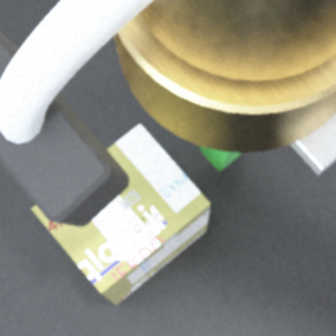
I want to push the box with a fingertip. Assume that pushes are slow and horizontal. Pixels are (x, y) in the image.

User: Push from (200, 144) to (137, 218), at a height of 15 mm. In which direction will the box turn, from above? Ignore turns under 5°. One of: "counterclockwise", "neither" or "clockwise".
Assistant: neither
